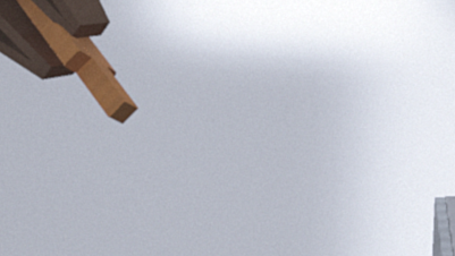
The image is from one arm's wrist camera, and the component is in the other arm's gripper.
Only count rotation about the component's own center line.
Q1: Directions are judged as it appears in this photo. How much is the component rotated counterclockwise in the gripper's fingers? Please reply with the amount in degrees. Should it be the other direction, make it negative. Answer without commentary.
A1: -19
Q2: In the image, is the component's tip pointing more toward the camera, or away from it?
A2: toward
